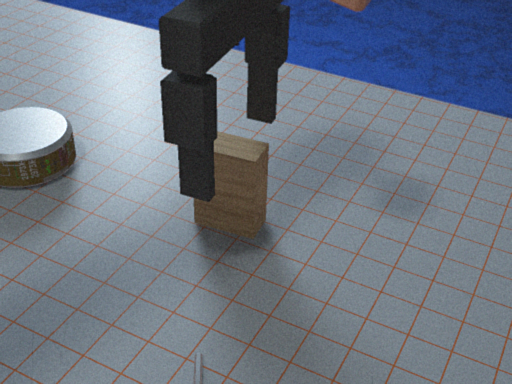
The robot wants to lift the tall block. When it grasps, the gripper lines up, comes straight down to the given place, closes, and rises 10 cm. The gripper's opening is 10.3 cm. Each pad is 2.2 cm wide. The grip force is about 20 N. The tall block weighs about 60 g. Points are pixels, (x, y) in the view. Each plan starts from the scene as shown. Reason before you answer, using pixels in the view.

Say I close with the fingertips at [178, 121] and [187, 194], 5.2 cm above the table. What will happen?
Way in: clear.
The fingers overlap it by 2.0 cm from their tips.
They meet a corner or a slope.
That's too steep for friction to hold.
Answer: It slips out as the fingers close.

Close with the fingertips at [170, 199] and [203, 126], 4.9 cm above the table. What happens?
Way in: clear.
The fingers overlap it by 2.4 cm from their tips.
They only catch its edge, so the first finger pushes it aside.
Answer: A finger catches its edge, and pushes it aside.

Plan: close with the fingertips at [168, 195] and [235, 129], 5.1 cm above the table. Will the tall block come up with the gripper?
Way in: clear.
The fingers overlap it by 2.2 cm from their tips.
Width at the pads: 2.6 cm
Once gripped, the pads press on it head-on.
Weight: about 60 g
Center of mass: [230, 184], 2.2 cm horizontally from the middle of where it's gripped
The pads can hold that.
Answer: Yes

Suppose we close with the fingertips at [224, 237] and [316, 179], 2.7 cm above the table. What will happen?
Way in: clear.
The fingers overlap it by 4.5 cm from their tips.
They meet a corner or a slope.
That's too steep for friction to hold.
Answer: It slips out as the fingers close.

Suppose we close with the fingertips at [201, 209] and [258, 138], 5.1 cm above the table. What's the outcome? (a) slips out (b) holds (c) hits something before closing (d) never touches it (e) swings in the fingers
Way in: clear.
The fingers overlap it by 2.2 cm from their tips.
Width at the pads: 2.6 cm
Once gripped, the pads press on it head-on.
Weight: about 60 g
Center of mass: [230, 184], 0.3 cm horizontally from the middle of where it's gripped
The pads can hold that.
Answer: b

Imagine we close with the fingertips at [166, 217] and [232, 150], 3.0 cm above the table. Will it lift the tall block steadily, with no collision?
Way in: clear.
The fingers overlap it by 4.3 cm from their tips.
Width at the pads: 2.6 cm
Once gripped, the pads press on it head-on.
Weight: about 60 g
Center of mass: [230, 184], 2.3 cm horizontally from the middle of where it's gripped
The pads can hold that.
Answer: Yes
